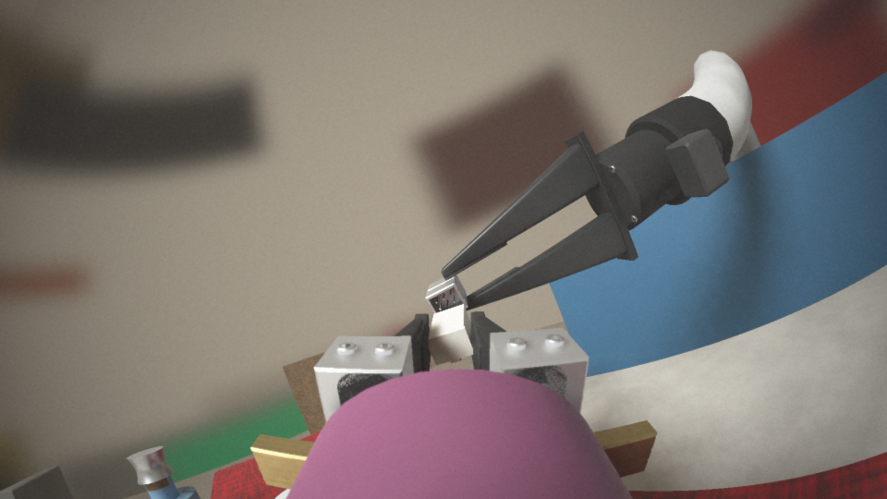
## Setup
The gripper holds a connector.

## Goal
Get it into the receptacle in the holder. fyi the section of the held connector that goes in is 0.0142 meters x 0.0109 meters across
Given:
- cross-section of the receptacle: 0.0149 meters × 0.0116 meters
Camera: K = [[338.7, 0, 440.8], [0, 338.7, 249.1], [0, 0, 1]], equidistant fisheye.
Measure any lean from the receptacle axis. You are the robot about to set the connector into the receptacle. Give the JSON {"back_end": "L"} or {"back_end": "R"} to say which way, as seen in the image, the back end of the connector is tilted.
{"back_end": "L"}

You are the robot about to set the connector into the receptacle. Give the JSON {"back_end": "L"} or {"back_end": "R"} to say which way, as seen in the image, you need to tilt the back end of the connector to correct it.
{"back_end": "R"}

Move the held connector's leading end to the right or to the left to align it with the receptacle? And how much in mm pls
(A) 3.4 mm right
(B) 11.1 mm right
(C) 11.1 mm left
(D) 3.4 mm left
D

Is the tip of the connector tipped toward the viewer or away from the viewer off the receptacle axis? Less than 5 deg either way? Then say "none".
none

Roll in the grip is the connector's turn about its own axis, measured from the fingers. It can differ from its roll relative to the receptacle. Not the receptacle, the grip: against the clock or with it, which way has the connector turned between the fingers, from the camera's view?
against

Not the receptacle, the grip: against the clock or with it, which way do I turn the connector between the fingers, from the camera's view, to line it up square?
with

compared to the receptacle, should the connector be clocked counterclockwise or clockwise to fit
counterclockwise

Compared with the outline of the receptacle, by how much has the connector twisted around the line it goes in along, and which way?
Clockwise, 8°.
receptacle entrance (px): (446, 302)
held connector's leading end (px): (452, 319)
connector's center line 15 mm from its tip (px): (451, 332)
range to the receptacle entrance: 17.8 cm
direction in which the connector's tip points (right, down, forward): [0.07, -0.17, 0.98]
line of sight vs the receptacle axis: 18 deg
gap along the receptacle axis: 24.6 mm
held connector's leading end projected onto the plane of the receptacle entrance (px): (453, 302)
